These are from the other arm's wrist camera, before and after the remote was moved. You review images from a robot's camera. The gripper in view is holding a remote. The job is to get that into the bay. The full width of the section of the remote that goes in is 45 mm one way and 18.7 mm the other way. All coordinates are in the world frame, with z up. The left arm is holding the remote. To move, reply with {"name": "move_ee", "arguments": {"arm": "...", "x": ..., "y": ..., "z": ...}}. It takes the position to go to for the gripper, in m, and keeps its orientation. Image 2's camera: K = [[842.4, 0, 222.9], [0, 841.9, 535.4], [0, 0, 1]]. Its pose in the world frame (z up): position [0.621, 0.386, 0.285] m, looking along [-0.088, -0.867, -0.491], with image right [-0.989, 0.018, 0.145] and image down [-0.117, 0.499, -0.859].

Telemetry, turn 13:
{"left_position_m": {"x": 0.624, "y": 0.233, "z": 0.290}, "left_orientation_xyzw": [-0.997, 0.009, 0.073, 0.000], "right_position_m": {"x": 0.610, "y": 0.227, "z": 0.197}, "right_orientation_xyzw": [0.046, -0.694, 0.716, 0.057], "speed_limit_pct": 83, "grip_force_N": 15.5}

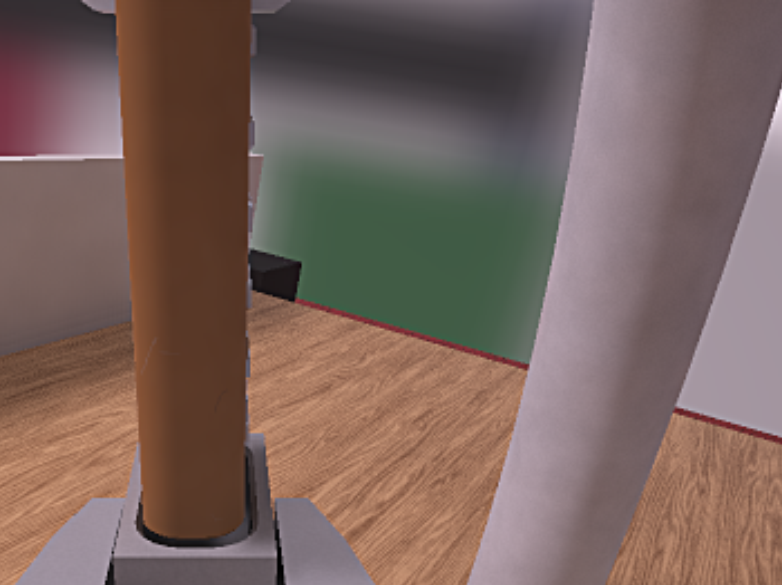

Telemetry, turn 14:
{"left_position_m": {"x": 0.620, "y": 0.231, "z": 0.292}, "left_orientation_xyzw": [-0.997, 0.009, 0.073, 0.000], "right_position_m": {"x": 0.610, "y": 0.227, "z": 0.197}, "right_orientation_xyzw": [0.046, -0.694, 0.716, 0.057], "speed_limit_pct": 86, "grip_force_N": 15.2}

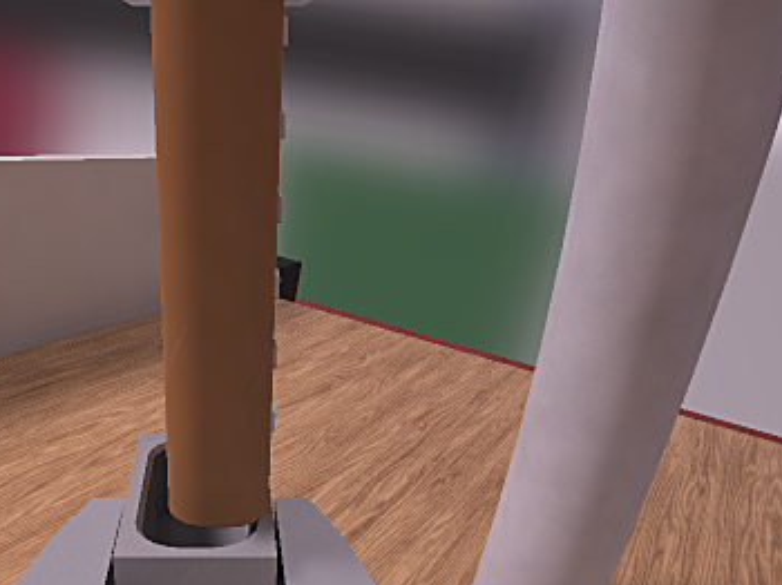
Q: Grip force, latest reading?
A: 15.2 N

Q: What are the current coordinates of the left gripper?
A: {"x": 0.620, "y": 0.231, "z": 0.292}
